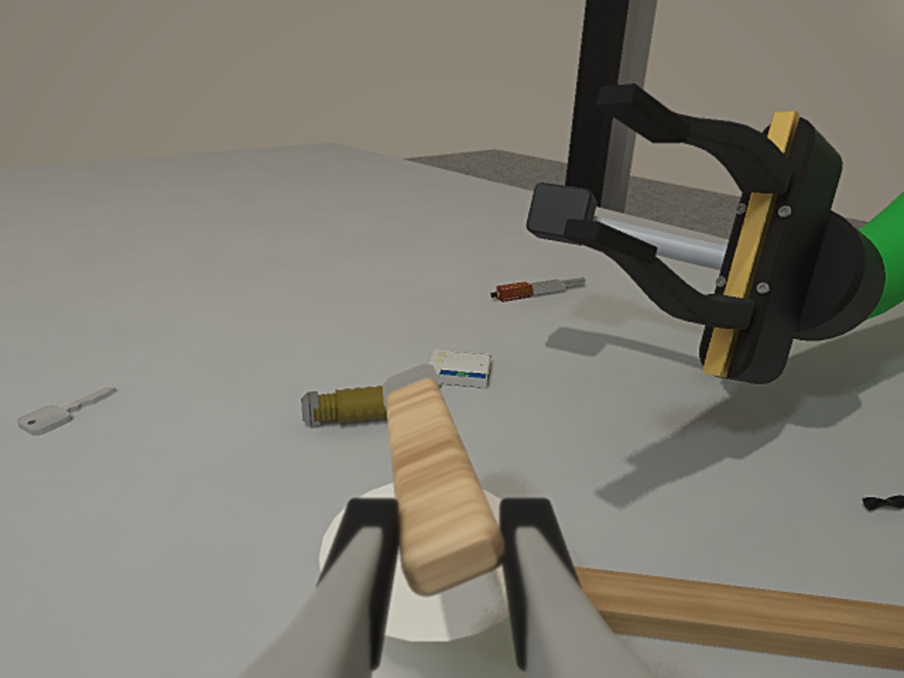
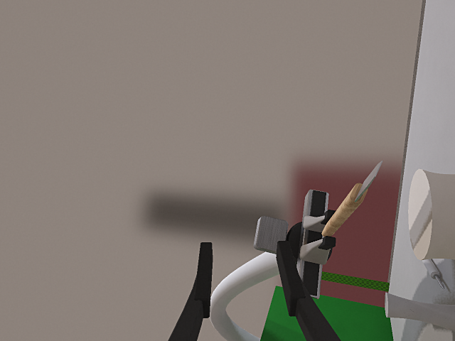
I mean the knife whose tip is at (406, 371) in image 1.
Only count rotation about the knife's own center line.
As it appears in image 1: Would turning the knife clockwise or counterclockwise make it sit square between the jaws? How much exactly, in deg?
Clockwise, 21 deg

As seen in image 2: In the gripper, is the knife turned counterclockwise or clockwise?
Clockwise

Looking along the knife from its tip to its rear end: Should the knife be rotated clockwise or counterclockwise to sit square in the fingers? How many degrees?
Counterclockwise, 21 deg

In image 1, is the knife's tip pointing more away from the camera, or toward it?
Away

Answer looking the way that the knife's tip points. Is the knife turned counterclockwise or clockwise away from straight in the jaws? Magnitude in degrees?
Counterclockwise, 21 deg
